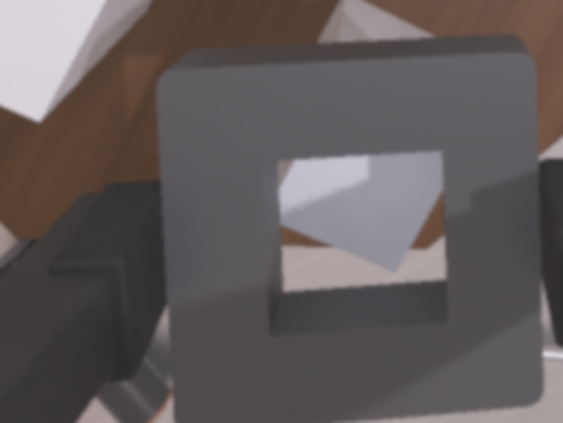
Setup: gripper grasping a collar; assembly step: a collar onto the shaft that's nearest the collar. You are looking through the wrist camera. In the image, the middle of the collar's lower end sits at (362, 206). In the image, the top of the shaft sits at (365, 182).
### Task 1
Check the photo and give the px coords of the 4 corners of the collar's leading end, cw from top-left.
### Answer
(180, 49), (525, 32), (534, 355), (197, 384)
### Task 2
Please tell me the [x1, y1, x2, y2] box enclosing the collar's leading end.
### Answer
[180, 32, 534, 384]
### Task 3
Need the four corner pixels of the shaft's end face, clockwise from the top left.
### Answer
(335, 88), (465, 149), (395, 273), (263, 217)
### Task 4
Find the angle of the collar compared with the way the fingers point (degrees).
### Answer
7.8
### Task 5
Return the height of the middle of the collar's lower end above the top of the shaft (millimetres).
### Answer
4.9
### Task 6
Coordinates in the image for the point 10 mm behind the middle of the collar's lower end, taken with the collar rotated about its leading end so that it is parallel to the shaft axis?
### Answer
(362, 248)
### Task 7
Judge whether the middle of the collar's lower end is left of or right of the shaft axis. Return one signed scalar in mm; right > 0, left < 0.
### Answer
-0.4
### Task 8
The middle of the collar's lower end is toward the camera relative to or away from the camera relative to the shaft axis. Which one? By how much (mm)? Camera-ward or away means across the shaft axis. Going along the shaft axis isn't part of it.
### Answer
0.9 mm away
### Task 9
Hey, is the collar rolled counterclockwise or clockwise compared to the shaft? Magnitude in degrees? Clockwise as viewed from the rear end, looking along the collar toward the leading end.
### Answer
30.6 degrees counterclockwise
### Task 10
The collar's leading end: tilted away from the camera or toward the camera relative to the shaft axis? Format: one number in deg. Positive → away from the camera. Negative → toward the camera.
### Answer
4.1
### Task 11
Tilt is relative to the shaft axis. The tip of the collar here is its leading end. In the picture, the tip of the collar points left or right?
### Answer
right
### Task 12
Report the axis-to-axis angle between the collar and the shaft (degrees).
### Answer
5.7
